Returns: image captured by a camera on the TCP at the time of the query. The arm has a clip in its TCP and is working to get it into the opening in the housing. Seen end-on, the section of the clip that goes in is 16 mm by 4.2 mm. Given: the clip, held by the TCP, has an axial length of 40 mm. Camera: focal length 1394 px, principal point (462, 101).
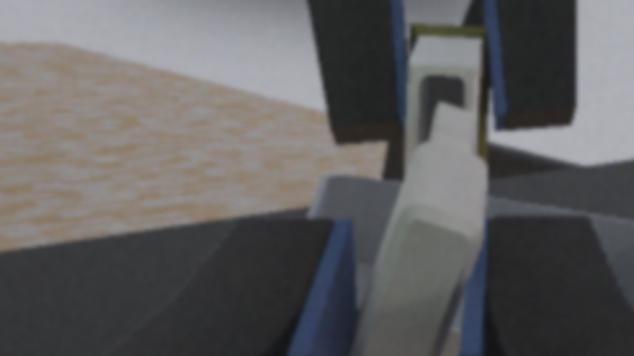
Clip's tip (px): (436, 167)
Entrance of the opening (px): (440, 145)
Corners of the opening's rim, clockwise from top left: (419, 74), (466, 76), (459, 215), (414, 213)
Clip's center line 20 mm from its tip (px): (423, 233)
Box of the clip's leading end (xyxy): [397, 101, 475, 231]
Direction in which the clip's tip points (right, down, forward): [0.04, -0.27, 0.96]
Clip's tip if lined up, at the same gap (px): (432, 182)

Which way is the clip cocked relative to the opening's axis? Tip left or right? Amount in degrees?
1° right

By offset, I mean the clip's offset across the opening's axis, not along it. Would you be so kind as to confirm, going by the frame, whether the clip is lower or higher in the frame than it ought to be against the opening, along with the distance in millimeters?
Higher, 1.7 mm

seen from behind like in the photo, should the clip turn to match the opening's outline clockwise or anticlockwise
anticlockwise

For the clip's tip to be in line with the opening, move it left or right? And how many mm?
0.5 mm left

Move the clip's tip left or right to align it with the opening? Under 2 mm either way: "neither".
neither

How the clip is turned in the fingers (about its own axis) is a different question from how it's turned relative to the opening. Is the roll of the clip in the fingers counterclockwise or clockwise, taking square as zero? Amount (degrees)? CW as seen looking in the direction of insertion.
21° clockwise

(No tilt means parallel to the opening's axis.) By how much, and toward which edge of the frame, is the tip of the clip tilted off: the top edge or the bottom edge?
5° toward the top edge

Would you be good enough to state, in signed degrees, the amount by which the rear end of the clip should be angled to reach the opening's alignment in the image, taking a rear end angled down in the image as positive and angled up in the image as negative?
-5°
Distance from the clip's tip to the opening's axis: 1.8 mm
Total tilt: 5°
